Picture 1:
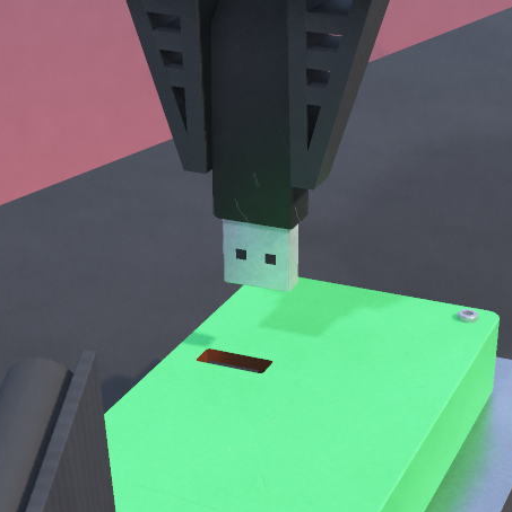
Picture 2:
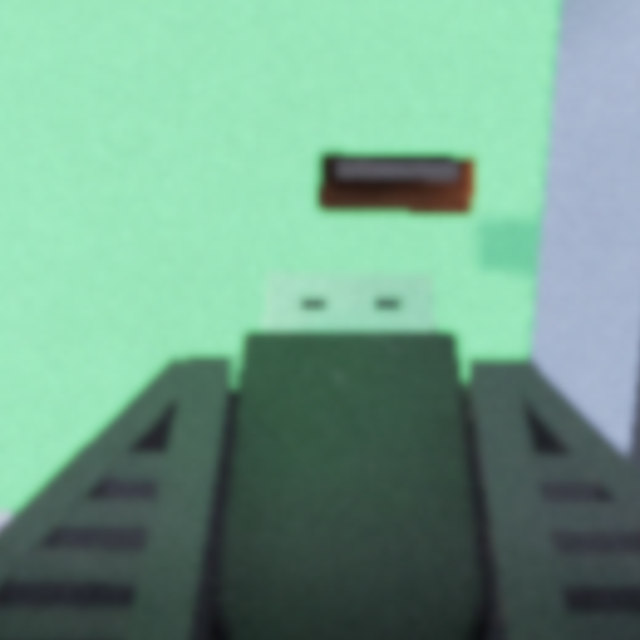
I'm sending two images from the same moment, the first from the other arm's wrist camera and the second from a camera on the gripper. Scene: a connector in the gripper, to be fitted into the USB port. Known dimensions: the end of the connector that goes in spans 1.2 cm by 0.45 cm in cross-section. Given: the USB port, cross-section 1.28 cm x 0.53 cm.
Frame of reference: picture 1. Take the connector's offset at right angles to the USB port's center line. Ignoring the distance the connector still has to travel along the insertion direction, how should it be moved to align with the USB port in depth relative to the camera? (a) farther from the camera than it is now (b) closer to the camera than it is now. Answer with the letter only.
b
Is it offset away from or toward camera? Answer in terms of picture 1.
Away
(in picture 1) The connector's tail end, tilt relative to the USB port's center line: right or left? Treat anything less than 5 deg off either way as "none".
none
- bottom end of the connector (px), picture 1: [260, 282]
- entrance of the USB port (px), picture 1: [234, 360]
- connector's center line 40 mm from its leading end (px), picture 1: [260, 49]
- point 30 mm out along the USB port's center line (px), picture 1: [232, 198]
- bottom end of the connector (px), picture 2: [350, 298]
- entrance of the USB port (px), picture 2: [396, 184]
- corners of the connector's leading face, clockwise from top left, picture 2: [268, 270], [432, 271], [431, 326], [269, 325]
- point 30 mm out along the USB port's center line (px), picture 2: [405, 352]
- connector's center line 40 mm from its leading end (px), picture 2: [348, 608]
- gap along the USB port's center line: 14.1 mm
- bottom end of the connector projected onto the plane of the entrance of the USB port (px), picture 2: [351, 224]
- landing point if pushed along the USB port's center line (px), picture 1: [261, 355]
